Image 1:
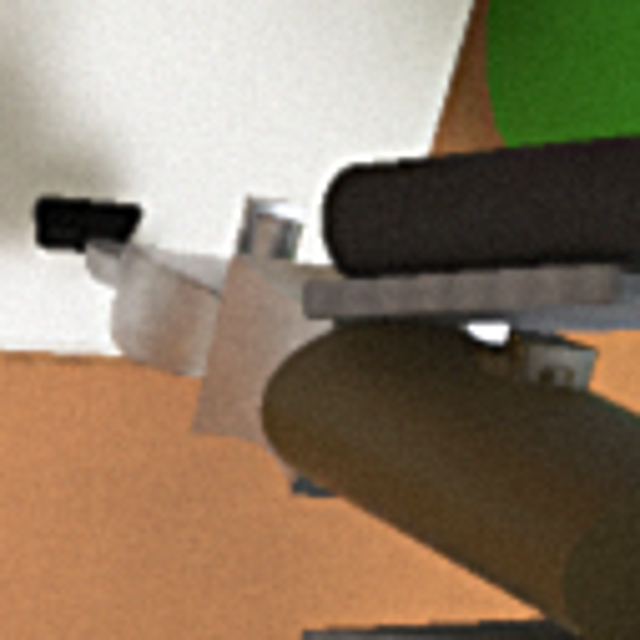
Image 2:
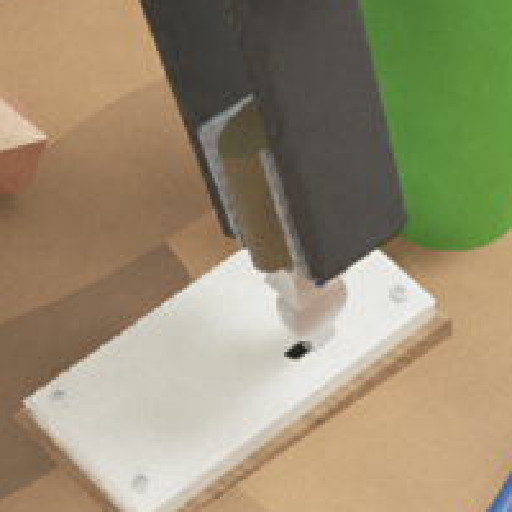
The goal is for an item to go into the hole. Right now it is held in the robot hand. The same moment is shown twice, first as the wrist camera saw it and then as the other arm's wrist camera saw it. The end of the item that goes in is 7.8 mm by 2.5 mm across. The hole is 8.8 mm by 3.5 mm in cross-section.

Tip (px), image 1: [130, 263]
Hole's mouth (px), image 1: [85, 226]
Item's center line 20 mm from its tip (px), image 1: [303, 356]
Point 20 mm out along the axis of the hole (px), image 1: [282, 339]
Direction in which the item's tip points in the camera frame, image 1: [-0.56, -0.37, 0.74]
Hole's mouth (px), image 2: [303, 347]
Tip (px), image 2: [322, 340]
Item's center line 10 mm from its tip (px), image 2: [314, 308]
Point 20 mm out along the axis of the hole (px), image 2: [297, 278]
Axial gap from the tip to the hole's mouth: 1 mm
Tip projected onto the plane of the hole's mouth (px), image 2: [322, 343]
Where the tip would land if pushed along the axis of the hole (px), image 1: [122, 258]
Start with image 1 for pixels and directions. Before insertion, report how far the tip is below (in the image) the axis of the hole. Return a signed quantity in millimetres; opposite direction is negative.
+1
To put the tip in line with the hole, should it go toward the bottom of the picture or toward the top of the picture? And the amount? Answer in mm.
1 mm up
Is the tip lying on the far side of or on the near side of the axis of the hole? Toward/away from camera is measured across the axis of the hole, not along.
Far side
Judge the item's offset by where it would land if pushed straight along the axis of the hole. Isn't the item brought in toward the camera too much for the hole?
No
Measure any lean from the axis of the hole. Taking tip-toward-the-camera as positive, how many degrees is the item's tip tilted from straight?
-7 degrees
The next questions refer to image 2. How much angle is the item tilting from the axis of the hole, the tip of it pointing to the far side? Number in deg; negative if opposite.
+1
